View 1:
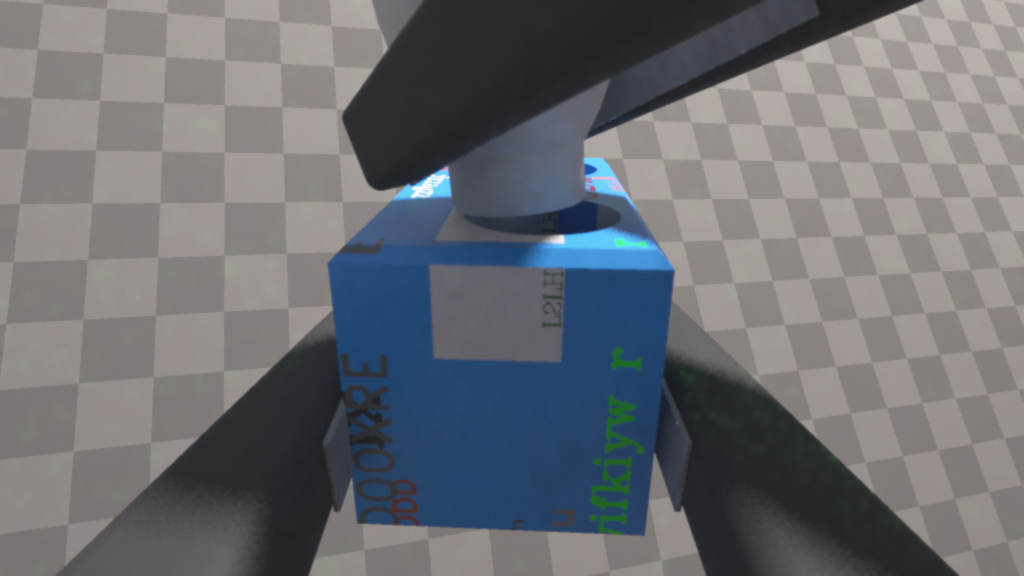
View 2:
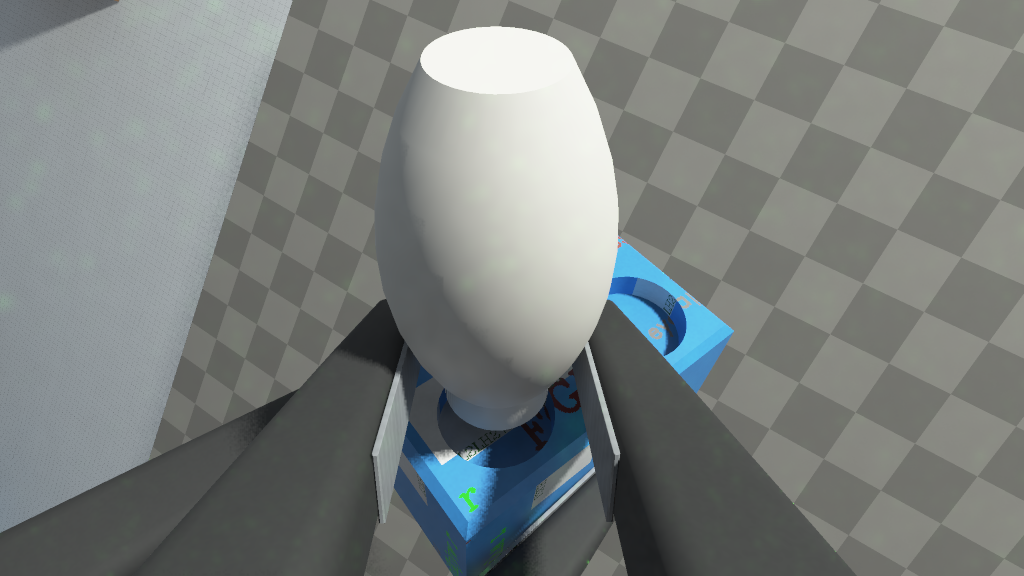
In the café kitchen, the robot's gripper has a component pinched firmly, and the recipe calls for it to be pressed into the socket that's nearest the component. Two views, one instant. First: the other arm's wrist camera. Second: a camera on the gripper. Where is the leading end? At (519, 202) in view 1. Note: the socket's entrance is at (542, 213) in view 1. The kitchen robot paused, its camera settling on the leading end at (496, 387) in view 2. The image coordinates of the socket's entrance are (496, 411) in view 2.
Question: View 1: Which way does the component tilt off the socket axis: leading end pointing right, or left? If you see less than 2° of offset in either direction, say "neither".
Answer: Right

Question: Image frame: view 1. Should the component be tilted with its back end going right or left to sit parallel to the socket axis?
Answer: Right

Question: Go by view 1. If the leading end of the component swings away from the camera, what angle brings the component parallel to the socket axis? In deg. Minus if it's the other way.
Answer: 2

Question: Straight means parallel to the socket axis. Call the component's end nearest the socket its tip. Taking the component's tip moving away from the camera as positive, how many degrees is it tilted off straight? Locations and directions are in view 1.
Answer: -2°

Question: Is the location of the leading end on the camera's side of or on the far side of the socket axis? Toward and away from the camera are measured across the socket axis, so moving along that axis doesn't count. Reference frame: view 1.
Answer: Far side
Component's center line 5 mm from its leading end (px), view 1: (516, 167)
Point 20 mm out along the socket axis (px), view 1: (546, 61)
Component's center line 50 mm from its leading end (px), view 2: (497, 162)
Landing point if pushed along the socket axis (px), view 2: (496, 390)
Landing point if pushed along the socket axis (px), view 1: (519, 209)
